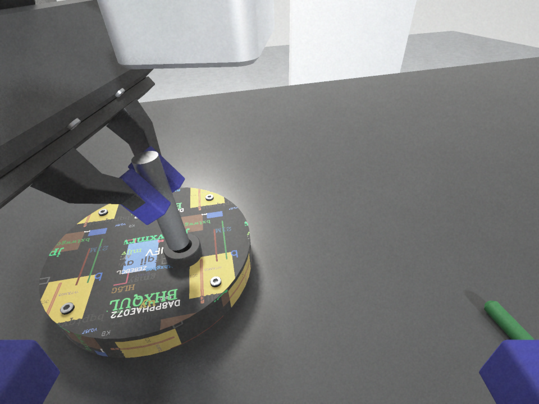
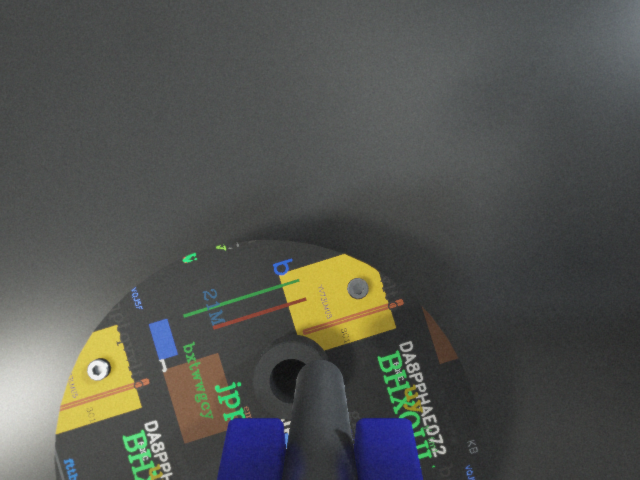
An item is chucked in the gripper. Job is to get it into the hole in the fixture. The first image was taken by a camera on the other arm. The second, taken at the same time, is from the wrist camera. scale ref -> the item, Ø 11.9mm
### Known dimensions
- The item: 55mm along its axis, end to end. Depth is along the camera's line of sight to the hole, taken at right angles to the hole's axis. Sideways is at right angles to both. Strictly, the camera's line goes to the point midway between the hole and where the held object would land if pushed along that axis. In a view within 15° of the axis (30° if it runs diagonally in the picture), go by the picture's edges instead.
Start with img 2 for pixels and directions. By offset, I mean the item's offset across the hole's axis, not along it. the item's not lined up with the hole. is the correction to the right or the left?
to the left

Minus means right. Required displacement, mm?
7.5 mm

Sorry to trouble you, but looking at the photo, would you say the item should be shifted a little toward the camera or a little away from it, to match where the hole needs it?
away

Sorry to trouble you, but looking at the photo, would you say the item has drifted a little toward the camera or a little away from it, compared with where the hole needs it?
toward

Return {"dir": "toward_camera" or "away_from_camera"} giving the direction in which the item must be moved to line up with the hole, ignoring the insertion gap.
{"dir": "away_from_camera"}

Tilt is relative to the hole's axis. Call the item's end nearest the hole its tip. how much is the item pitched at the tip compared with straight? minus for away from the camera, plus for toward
+4°
